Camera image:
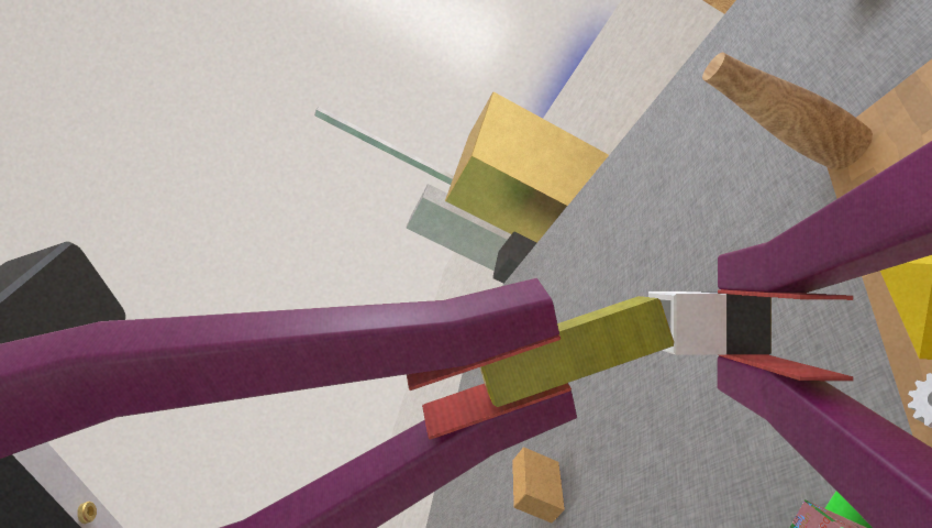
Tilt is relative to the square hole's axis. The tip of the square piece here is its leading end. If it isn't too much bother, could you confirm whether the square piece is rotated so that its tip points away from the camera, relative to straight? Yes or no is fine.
No
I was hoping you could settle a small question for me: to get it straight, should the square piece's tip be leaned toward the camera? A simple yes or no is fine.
No
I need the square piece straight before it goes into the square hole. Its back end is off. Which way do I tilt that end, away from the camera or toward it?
Toward the camera.
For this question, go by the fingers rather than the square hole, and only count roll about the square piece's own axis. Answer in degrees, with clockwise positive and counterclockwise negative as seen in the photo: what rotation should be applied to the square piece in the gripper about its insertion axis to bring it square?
+28°
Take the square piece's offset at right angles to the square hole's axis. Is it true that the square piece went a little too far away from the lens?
No
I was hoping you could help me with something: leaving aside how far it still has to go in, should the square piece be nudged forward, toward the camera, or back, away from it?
back
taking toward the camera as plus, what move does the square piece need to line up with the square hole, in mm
-18.2 mm
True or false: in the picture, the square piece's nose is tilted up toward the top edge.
True
